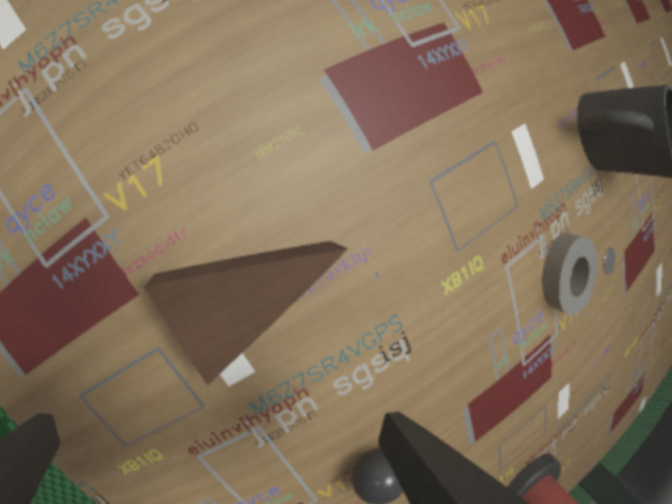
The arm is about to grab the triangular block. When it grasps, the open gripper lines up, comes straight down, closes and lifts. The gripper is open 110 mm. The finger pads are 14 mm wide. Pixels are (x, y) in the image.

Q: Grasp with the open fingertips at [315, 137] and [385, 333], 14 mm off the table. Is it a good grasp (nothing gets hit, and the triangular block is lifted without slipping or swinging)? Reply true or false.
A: false
